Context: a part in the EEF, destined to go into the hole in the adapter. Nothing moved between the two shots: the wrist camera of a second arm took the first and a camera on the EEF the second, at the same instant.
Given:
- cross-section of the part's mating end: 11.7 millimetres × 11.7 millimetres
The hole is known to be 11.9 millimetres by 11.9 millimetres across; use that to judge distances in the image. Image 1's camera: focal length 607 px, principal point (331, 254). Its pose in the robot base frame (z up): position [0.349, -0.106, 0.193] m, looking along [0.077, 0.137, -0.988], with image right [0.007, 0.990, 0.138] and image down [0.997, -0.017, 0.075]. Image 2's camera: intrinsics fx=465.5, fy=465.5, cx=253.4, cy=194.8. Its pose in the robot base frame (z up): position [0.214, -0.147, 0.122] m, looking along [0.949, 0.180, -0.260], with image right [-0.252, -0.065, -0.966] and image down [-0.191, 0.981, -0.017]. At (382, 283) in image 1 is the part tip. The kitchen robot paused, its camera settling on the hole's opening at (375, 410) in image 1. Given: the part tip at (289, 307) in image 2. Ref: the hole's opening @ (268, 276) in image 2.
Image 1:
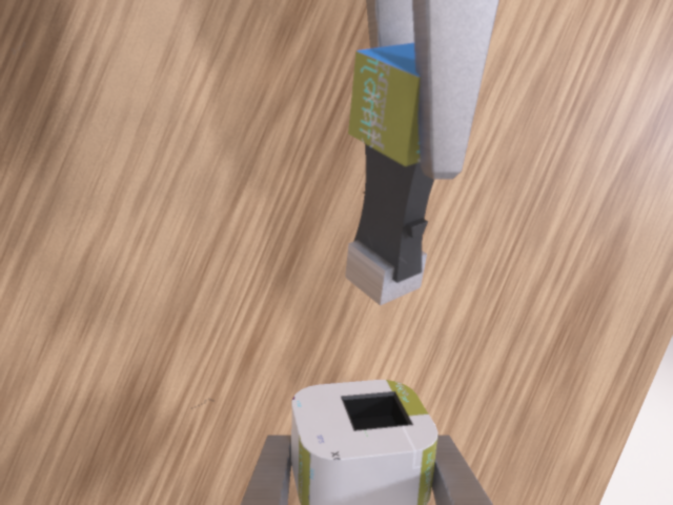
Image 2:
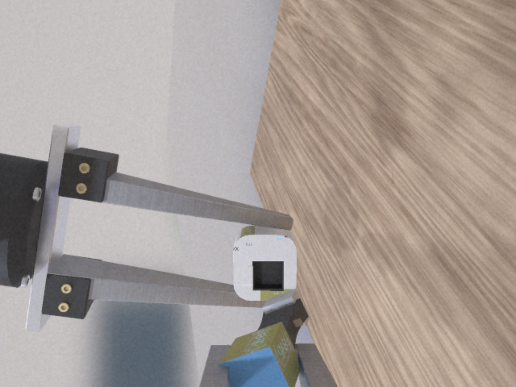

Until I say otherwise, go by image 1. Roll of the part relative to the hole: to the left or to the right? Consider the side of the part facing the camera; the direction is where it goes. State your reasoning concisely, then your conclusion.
Across its tip, its midline runs from (366, 271) to (399, 297)
Matched to the hole, that would run from (376, 269) to (389, 299)
So it's rolled about 26° to the right
Answer: Right
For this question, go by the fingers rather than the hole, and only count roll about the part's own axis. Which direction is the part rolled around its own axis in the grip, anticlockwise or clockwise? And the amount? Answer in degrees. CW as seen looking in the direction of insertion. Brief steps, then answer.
Across its tip, its midline runs from (366, 271) to (399, 297)
Square in the fingers, that would run from (376, 269) to (389, 299)
So it's rolled about 26° anticlockwise
Answer: 26° anticlockwise
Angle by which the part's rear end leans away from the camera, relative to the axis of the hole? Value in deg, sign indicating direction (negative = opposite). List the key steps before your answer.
If it were straight, the part would be seen about 67° from end-on
It's seen about 54° from end-on
Its rear end leans 67 - 54 = 13° nearer to the camera, so its tip points further from the camera
Answer: -13
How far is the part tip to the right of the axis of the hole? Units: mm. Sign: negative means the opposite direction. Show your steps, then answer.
Tip at (382, 283), hole at (375, 410)
Gap along the axis ≈ 27.1 mm
Pushed straight in, it lands at (375, 390)
Its miss has a component of 1.7 px to the left
Scale that way ≈ 4.41 px/mm
Offset = 1.7 / 4.41 = 0.4 mm
Answer: -0.4
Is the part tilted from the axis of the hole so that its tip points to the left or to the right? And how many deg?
4° left
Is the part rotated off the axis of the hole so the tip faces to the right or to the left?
Left
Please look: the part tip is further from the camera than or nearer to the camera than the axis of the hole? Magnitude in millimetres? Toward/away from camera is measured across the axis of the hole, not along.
7.8 mm further
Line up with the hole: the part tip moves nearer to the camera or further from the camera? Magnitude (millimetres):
7.8 mm nearer
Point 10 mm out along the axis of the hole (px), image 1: (378, 370)
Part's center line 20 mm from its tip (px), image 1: (394, 203)
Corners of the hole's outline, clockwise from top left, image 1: (343, 397), (393, 392), (409, 423), (356, 429)
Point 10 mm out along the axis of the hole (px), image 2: (268, 284)
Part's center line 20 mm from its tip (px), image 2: (277, 331)
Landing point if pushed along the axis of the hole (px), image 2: (285, 280)
